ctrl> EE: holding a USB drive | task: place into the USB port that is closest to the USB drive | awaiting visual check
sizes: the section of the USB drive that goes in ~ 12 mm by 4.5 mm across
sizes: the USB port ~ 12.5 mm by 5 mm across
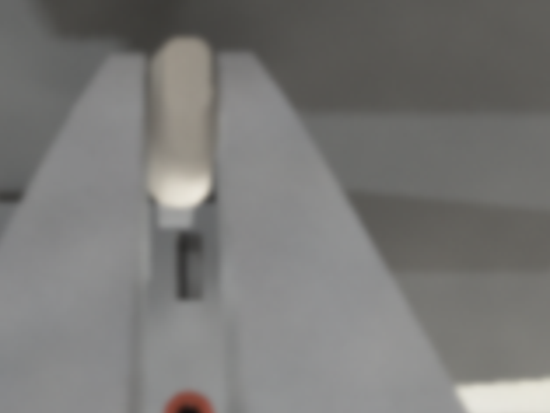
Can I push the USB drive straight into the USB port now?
Not yet. Swing the USB drive's back end 3 deg left, pivoting on its tip. Shift the USB drive 1.9 mm right and 3.2 mm toward the camera. Then guide it straight in.
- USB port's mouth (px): (188, 264)
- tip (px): (174, 188)
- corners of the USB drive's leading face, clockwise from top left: (159, 151), (189, 151), (190, 227), (159, 227)
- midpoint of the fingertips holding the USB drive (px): (181, 86)
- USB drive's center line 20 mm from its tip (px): (181, 129)
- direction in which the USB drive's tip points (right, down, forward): [-0.06, 0.50, 0.87]
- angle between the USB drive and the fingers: 77 deg
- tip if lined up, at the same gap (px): (188, 208)
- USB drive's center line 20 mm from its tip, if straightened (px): (171, 127)
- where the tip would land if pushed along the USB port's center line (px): (177, 247)
